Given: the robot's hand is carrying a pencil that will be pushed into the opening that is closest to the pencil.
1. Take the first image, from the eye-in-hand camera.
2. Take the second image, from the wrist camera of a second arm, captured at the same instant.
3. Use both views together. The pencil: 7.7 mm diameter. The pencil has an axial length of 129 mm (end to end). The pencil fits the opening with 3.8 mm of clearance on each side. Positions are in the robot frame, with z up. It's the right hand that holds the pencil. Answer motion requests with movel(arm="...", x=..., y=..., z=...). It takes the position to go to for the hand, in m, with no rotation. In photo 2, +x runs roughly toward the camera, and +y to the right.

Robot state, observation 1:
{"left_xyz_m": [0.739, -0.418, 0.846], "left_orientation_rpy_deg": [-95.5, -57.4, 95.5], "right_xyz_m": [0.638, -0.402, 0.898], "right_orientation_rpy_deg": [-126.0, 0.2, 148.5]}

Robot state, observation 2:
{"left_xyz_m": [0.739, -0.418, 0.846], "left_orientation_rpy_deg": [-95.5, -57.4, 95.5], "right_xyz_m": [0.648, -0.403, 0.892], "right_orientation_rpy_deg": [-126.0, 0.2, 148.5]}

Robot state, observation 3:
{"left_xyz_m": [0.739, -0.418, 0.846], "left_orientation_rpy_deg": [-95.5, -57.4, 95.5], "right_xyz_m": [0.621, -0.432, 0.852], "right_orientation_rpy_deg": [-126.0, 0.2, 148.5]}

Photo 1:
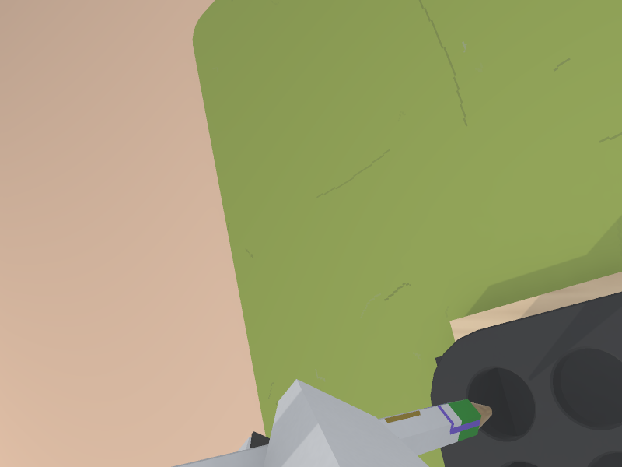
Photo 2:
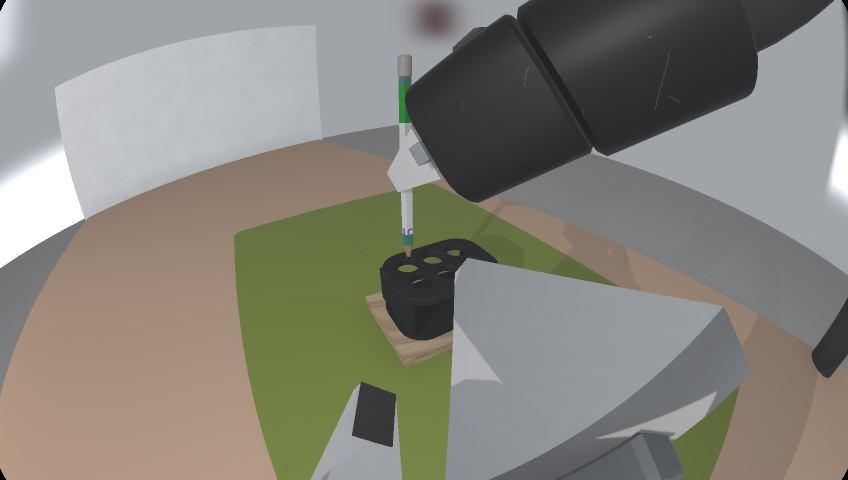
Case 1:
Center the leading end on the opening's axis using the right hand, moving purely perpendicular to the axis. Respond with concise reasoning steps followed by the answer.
Now at [0.621, -0.432, 0.852]
Move by [-0.001, -0.001, 0.000]
x: 0.621 - 0.001 = 0.620
y: -0.432 - 0.001 = -0.433
z: 0.852 + 0.000 = 0.852
So: movel(arm="right", x=0.620, y=-0.433, z=0.852)

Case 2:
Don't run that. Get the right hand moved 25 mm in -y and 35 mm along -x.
movel(arm="right", x=0.586, y=-0.457, z=0.852)

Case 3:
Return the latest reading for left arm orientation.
[-95.5, -57.4, 95.5]

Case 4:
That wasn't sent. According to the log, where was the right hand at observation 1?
[0.638, -0.402, 0.898]
